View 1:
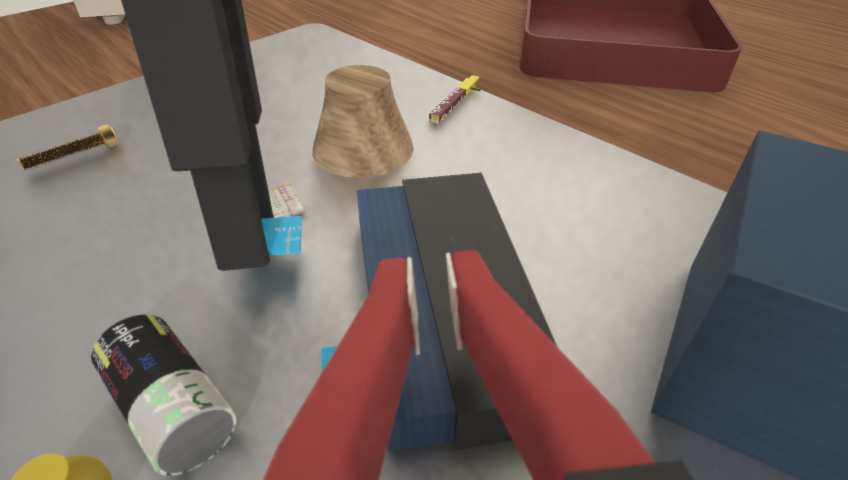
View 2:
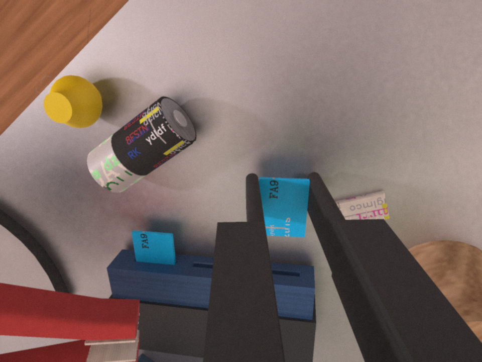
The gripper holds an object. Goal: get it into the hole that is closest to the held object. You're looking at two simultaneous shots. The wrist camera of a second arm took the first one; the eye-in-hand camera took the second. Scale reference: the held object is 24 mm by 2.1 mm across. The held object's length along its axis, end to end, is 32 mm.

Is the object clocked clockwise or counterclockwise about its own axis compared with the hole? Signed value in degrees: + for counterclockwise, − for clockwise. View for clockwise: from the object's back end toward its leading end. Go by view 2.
4

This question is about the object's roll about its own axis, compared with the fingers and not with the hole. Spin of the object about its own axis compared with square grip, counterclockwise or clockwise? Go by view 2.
Clockwise

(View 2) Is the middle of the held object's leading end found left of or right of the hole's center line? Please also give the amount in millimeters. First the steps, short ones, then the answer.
Leading end at (281, 235), hole at (276, 271)
Gap along the axis ≈ 26.1 mm
Pushed straight in, it lands at (279, 276)
Its miss has a component of 3.2 px right
Scale that way ≈ 1.83 px/mm
Offset = 3.2 / 1.83 = 1.7 mm
=> Right, 1.7 mm

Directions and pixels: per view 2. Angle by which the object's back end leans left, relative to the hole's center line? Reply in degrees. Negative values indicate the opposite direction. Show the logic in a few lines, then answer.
Leading end at (281, 235)
30 mm back along its center line: (283, 182)
If it were straight, that would be at (283, 182)
The difference has a component of 1.0 px right
At about 2.09 px/mm, that's 1.0 / 2.09 = 0.5 mm
Its back end leans asin(0.5 / 30) = 1° that way, so its leading end points left
=> -1

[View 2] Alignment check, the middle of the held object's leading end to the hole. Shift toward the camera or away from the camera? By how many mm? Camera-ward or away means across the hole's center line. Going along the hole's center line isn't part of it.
Away, 3.7 mm

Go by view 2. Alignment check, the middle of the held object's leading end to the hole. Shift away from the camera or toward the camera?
Away
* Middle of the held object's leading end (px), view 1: (301, 233)
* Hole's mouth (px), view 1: (361, 236)
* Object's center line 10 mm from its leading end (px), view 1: (277, 235)
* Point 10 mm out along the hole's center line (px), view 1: (339, 238)
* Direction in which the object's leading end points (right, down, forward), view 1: [0.99, -0.08, 0.13]
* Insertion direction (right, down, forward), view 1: [0.99, -0.10, 0.13]
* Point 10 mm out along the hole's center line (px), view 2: (277, 256)
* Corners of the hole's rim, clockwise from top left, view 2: (254, 267), (299, 271), (299, 276), (253, 271)
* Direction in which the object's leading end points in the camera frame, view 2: [0.00, 0.91, 0.41]
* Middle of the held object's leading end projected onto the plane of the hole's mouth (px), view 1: (360, 227)

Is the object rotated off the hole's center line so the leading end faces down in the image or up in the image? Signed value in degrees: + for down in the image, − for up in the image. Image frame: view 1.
1

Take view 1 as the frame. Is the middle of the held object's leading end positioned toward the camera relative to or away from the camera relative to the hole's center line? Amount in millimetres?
Toward, 0.9 mm
